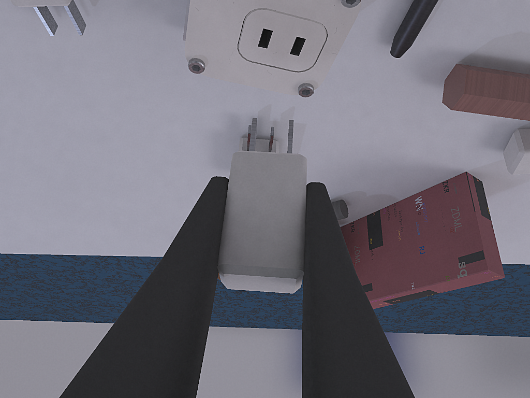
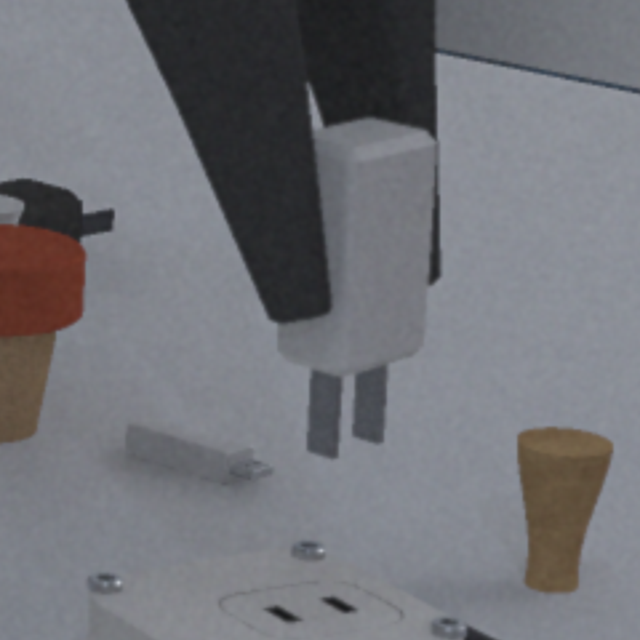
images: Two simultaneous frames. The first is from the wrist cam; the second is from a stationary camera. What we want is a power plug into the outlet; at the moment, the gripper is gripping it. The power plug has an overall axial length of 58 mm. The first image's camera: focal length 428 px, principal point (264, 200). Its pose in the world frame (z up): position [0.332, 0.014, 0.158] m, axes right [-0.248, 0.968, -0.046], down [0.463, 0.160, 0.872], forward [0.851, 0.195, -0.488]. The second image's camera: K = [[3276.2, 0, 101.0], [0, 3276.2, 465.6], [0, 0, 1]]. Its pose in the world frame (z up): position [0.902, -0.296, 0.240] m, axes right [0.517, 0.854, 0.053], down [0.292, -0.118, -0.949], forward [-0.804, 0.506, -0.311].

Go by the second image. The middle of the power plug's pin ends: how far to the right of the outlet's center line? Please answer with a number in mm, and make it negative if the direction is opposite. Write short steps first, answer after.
Tip at (345, 448), outlet at (311, 609)
Gap along the axis ≈ 33.6 mm
Pushed straight in, it lands at (331, 621)
Its miss has a component of 21.2 px to the right
Scale that way ≈ 5.42 px/mm
Offset = 21.2 / 5.42 = 3.9 mm
Answer: 3.9

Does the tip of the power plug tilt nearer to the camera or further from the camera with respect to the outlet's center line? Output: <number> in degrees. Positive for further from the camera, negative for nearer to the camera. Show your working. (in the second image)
Tip at (345, 448)
50 mm back along its center line: (359, 178)
If it were straight, that would be at (366, 178)
The difference has a component of 1.0 px nearer to the camera
At about 1.26 px/mm, that's 1.0 / 1.26 = 0.8 mm
Its rear end leans asin(0.8 / 50) = 1° that way, so its tip points further from the camera
Answer: 1

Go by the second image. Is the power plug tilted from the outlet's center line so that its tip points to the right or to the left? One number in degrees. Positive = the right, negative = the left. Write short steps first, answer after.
Tip at (345, 448)
50 mm back along its center line: (359, 178)
If it were straight, that would be at (366, 178)
The difference has a component of 6.8 px to the left
At about 5.7 px/mm, that's 6.8 / 5.7 = 1.2 mm
Its rear end leans asin(1.2 / 50) = 1° that way, so its tip points to the right
Answer: 1

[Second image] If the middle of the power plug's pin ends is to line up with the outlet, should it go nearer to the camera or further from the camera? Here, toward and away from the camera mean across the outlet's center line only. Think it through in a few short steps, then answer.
The second image: tip at (345, 448), outlet at (311, 609)
The first image: tip at (273, 124), outlet at (281, 42)
Let g be the gap along the axis, d the offset away from the second image's camera, and s the offset to the right in the second image
s ≈ 3.9 mm
In the second image it looks 29.5 mm out along the axis: 0.94 g + 0.35 d = 29.5
In the first image it looks -1.9 mm across the axis (right is positive): 0.78 d + 0.63 s = -1.9
Solving: g = 33.5 mm, d = -5.6 mm
Answer: further

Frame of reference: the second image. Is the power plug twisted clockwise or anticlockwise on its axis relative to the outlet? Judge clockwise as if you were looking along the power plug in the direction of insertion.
anticlockwise

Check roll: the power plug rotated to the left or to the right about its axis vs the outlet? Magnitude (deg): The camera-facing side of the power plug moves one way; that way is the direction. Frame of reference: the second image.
right, 15°
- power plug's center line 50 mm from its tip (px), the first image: (262, 256)
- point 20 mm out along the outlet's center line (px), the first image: (280, 81)
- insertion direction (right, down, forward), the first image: [0.05, -0.87, 0.49]
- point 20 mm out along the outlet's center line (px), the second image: (318, 507)
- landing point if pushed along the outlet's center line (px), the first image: (276, 56)
